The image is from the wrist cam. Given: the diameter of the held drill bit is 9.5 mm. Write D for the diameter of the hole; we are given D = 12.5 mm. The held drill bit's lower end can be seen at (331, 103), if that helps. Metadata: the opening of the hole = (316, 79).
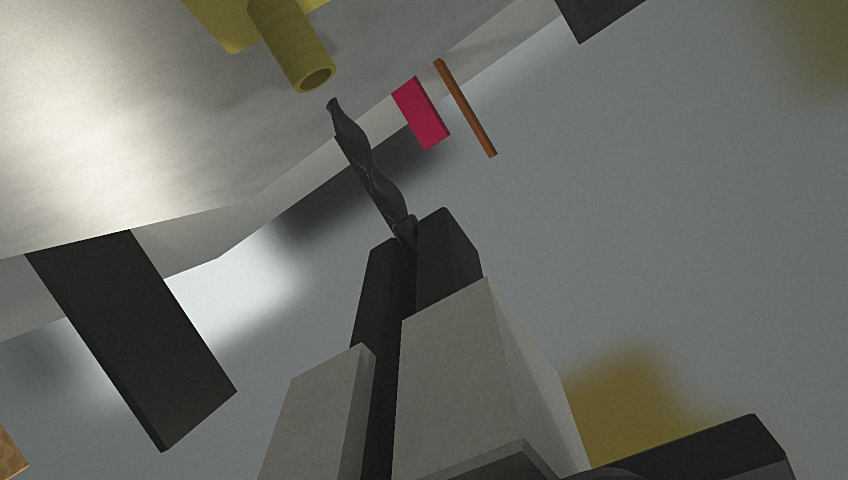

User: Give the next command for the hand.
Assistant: It's lined up and straight, so push it straight in.
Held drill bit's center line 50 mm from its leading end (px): (406, 226)
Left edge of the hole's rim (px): (300, 88)
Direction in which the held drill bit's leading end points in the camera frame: [-0.52, -0.85, -0.07]
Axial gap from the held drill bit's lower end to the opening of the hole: 9.6 mm
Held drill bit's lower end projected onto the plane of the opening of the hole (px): (316, 79)
